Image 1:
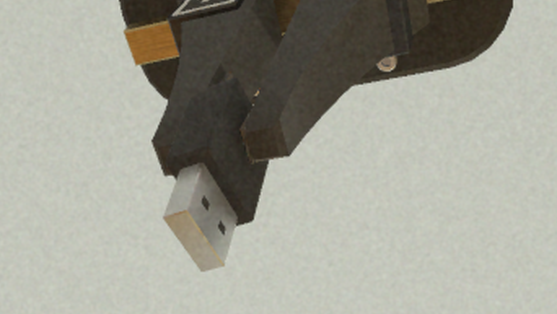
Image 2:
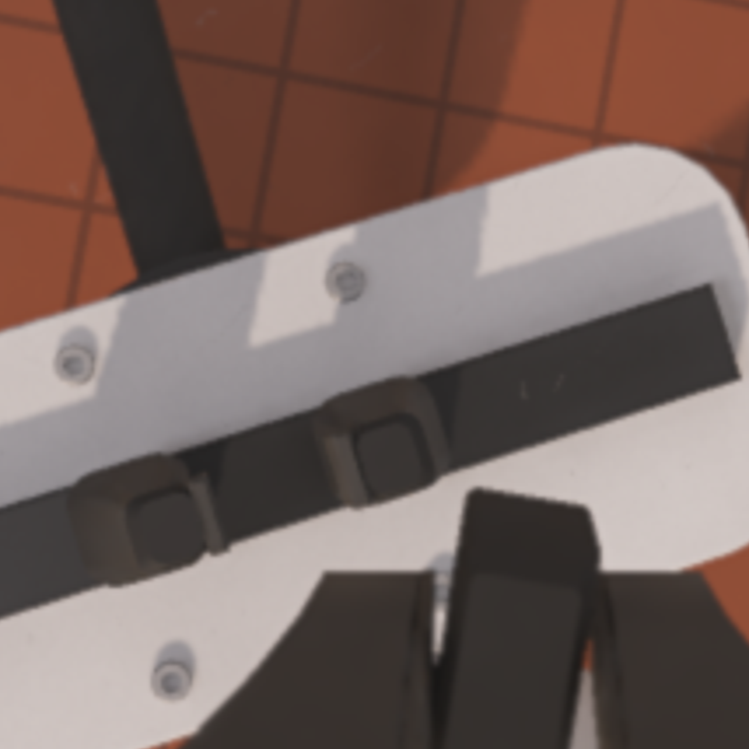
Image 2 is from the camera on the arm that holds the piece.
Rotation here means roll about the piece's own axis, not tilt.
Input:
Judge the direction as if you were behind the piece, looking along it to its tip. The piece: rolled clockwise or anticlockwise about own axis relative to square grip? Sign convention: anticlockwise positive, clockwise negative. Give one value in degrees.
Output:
-9
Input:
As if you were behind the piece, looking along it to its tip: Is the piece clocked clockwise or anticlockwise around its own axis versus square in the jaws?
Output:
clockwise
